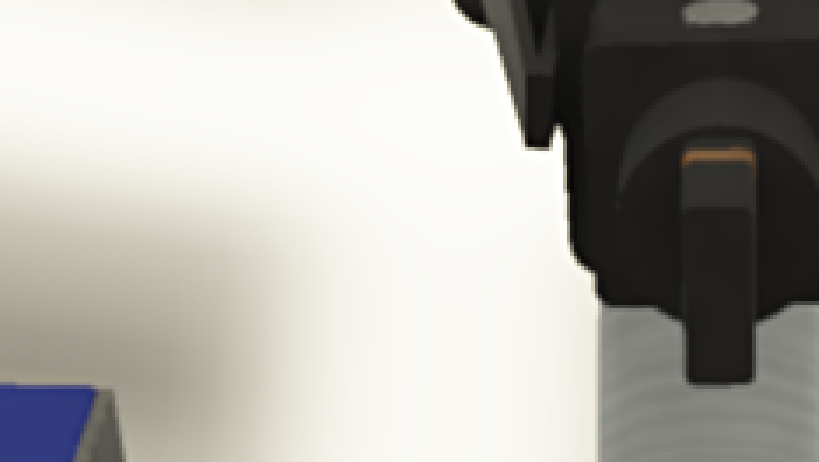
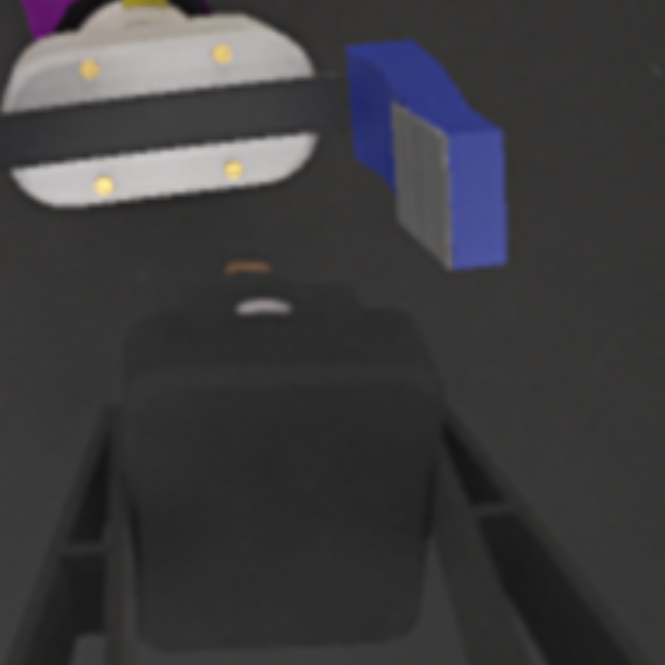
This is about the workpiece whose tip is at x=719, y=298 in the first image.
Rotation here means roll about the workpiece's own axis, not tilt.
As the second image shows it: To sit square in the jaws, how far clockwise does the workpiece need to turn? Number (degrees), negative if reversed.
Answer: -4
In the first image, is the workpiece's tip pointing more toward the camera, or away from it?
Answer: Toward
